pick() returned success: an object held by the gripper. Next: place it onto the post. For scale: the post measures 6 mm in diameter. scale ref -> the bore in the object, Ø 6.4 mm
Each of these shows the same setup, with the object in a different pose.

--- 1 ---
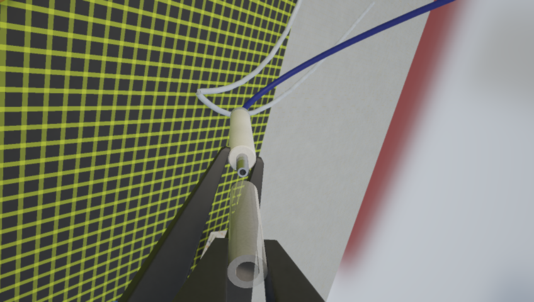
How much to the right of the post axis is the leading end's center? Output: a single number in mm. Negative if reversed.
0.0

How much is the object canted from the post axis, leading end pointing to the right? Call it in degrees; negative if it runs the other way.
0

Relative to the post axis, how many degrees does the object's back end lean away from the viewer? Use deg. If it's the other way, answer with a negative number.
0
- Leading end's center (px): (243, 192)
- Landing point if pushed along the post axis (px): (242, 172)

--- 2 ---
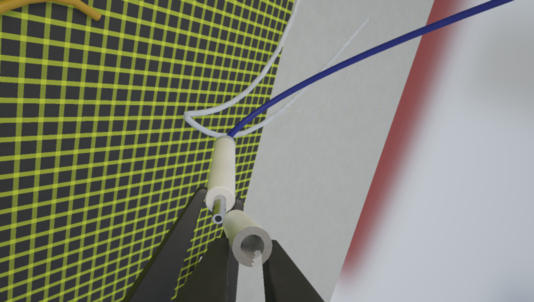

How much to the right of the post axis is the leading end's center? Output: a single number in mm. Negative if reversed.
7.2

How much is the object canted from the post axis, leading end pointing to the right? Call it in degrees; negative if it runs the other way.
-4

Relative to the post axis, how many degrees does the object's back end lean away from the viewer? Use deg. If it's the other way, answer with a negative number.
-22
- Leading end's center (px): (235, 223)
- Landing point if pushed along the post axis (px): (235, 217)

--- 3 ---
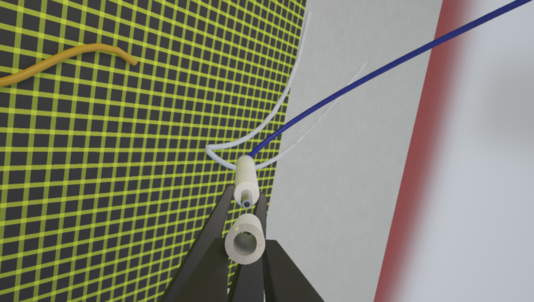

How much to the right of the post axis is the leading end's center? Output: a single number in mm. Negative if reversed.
0.0

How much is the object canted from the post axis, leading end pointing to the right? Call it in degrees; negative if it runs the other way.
1

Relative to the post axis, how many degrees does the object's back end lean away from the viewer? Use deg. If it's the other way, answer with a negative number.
-16
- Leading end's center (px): (247, 227)
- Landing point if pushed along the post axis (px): (246, 204)

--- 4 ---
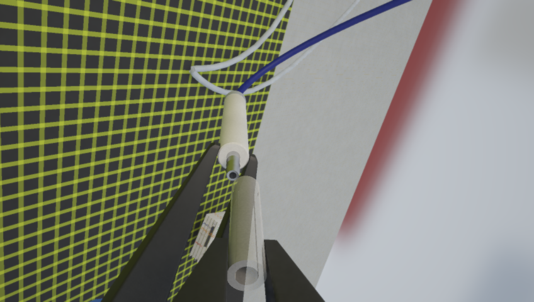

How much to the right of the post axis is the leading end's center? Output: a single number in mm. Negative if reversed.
5.0

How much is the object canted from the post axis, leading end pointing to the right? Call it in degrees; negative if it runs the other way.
1

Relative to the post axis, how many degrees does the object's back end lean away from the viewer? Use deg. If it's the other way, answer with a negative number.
-1
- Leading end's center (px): (245, 187)
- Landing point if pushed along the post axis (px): (245, 182)

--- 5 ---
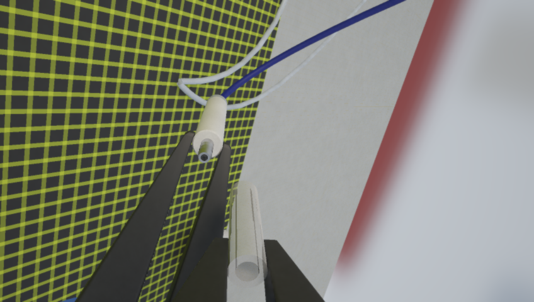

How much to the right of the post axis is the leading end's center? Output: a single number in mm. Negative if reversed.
16.9

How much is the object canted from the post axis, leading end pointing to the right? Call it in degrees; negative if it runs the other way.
0

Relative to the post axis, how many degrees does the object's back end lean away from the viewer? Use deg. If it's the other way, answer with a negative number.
0
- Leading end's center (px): (243, 192)
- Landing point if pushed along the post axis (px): (243, 180)

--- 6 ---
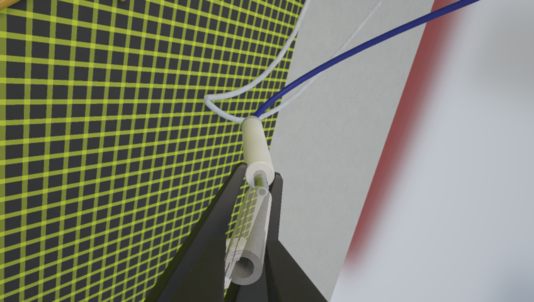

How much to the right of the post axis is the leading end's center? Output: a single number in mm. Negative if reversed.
-2.0

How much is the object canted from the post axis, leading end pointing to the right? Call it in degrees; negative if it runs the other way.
8

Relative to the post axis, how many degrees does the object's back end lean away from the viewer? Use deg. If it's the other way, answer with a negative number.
-5
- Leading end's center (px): (258, 198)
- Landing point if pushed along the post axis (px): (257, 190)

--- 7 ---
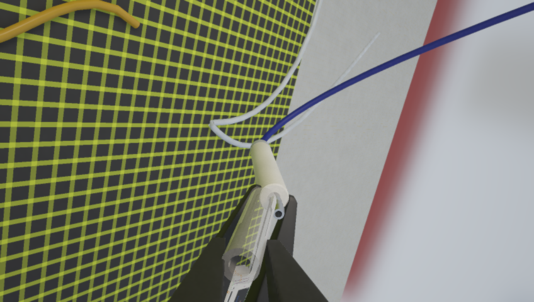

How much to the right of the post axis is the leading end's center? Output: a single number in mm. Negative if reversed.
-4.7

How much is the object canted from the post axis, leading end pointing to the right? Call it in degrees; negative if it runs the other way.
11

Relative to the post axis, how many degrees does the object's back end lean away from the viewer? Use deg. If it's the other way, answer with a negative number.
-4
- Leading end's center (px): (263, 199)
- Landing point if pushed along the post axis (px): (262, 197)

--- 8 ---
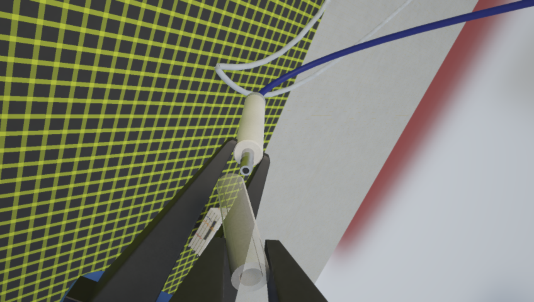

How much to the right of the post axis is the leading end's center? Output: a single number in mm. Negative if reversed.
-5.0

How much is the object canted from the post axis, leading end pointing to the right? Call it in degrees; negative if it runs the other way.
-13

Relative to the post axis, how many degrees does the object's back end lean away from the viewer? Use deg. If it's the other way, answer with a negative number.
1
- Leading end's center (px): (230, 185)
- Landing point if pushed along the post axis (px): (233, 169)
